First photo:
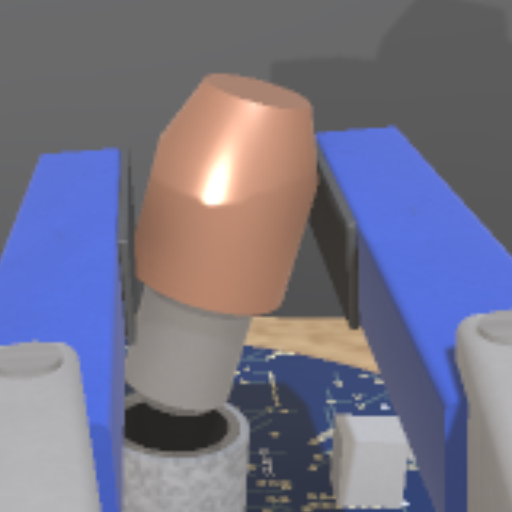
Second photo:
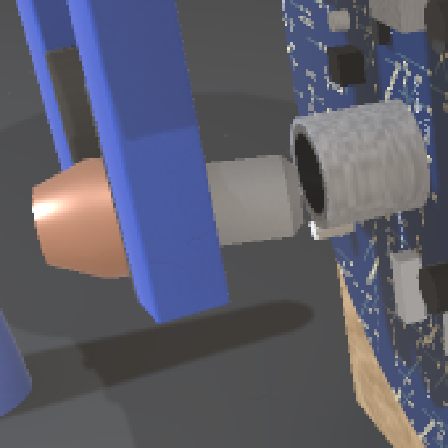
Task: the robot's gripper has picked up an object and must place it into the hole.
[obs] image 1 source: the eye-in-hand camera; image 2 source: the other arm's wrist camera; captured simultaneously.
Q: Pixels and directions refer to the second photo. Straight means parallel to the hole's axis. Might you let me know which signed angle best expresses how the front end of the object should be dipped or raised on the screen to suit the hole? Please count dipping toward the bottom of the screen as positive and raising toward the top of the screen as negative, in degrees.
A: -5°
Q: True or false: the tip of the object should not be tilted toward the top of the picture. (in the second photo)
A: False
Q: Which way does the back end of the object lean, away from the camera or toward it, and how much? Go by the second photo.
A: Away from the camera, 12 degrees.
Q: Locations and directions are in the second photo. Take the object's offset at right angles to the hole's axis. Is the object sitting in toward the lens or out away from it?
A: out
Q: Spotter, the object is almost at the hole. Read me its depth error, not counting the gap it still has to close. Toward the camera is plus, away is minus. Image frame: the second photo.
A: -1 mm
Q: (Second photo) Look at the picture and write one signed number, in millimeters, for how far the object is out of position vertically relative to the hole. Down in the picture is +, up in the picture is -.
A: +2 mm
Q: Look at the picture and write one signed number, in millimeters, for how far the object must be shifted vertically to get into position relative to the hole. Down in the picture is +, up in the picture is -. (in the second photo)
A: -2 mm
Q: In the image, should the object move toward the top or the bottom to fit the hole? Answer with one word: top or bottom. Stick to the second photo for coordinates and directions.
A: top
